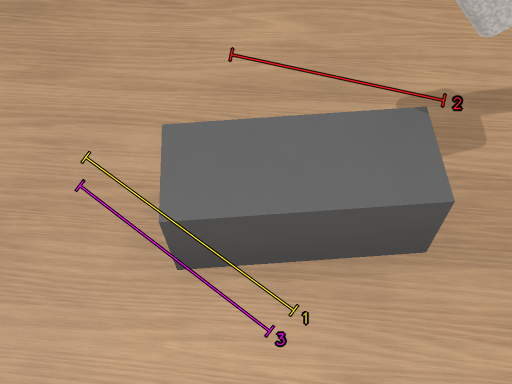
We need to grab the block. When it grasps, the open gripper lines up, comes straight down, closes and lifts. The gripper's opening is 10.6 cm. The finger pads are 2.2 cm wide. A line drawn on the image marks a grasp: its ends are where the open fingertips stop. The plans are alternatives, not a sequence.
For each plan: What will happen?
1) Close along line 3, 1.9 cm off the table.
It slips out as the fingers close.
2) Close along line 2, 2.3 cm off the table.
The fingers miss it, and close on air.
